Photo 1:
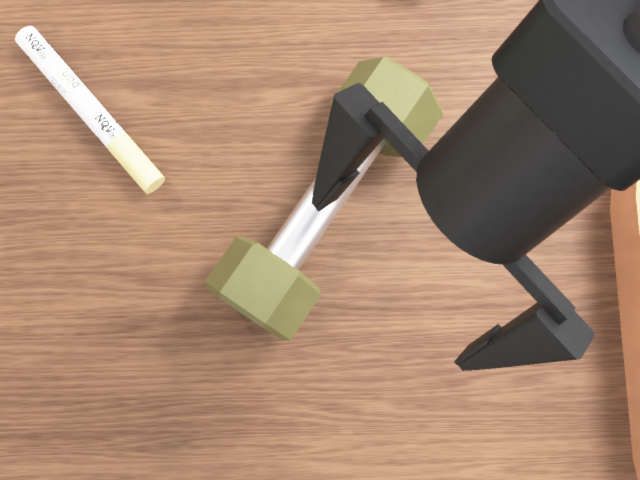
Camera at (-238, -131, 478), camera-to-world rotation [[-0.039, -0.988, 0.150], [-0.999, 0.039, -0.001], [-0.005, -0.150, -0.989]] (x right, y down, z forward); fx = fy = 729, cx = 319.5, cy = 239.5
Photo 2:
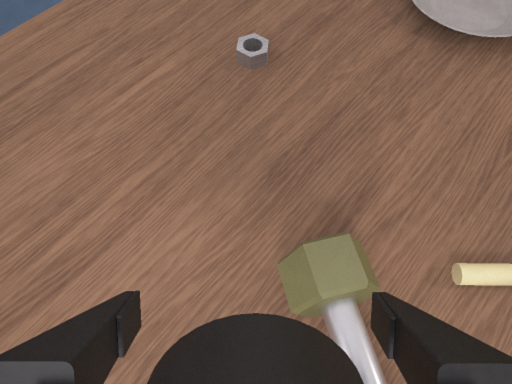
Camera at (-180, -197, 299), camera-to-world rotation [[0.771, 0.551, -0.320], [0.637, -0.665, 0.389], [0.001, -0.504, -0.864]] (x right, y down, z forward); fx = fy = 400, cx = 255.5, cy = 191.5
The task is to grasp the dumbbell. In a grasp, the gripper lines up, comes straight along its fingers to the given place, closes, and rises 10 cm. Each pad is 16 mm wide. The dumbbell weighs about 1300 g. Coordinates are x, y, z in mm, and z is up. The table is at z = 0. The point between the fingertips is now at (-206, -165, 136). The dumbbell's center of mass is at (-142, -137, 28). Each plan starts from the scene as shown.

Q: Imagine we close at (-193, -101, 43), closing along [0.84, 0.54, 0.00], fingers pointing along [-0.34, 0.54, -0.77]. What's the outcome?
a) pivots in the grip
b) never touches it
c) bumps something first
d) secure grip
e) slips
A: e

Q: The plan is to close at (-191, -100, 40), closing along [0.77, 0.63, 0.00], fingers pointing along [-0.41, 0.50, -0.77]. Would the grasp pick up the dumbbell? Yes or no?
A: No
